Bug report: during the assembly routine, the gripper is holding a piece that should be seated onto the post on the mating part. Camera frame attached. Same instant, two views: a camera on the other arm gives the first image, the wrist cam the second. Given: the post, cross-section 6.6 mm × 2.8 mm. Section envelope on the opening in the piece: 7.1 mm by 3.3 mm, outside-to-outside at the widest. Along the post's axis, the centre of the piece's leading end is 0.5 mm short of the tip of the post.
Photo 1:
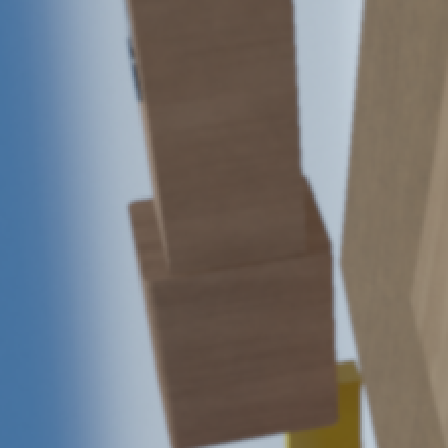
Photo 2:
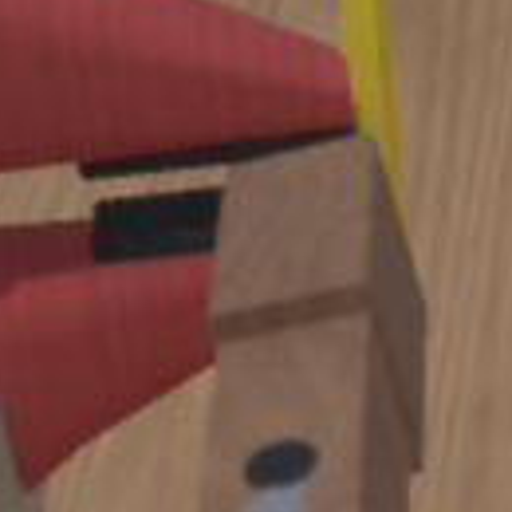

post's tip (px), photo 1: (320, 374)
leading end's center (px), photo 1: (245, 399)
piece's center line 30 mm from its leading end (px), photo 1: (212, 72)
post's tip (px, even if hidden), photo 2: (386, 315)
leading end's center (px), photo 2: (328, 240)
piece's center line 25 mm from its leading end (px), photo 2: (310, 471)
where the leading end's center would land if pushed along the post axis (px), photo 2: (327, 236)
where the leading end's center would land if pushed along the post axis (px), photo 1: (246, 404)

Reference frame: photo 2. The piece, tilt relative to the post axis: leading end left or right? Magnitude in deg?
right, 3 degrees

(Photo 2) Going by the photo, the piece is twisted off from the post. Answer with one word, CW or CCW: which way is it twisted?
CCW

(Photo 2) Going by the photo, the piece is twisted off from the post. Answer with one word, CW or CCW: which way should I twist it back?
CW

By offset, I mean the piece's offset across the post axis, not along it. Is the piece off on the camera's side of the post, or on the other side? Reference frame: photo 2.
the camera's side

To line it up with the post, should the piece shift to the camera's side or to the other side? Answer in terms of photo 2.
the other side
